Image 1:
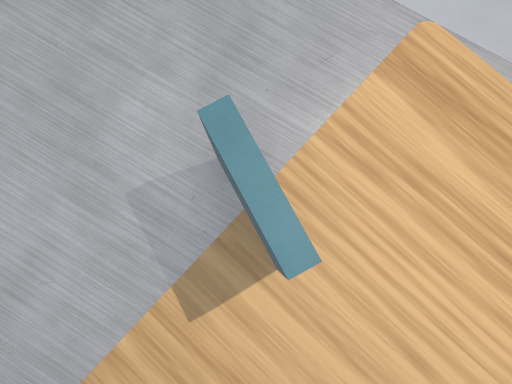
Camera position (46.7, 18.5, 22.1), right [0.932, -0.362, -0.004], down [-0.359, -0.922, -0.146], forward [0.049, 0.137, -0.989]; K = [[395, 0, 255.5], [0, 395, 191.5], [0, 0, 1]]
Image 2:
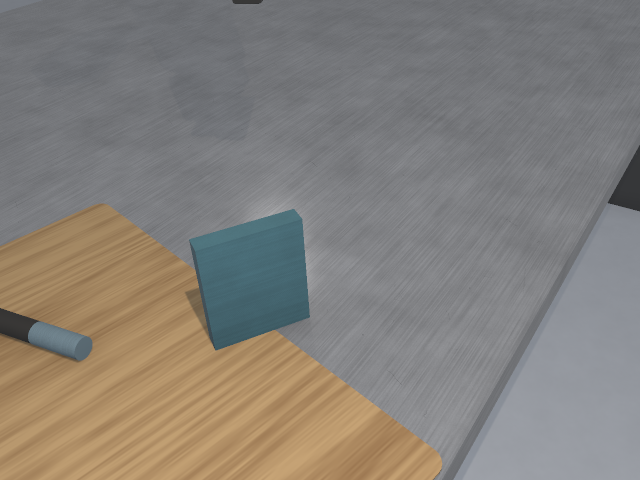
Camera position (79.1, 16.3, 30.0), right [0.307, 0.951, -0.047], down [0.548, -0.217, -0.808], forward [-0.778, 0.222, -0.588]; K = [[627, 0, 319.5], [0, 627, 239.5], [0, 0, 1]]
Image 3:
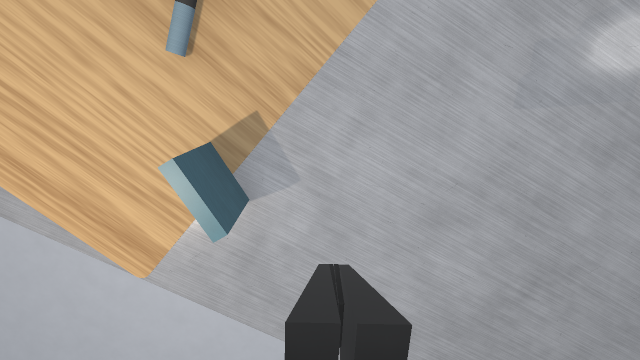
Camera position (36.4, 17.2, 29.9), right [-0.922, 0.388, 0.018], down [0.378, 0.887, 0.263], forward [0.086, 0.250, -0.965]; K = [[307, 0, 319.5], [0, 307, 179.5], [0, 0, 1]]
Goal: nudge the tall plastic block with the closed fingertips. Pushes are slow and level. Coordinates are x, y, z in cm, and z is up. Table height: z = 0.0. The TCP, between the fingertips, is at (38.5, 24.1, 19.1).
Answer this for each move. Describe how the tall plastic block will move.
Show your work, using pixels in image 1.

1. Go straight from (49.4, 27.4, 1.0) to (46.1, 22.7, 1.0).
Center of mass: (257, 199)
Path: (243, 83) to (219, 181)
Looking along the push, its line passes 2.3 cm right of the center of mass.
Pushing on the right turns it counterclockwise.
Answer: It slides, and turns counterclockwise by about 35° (seen from above).
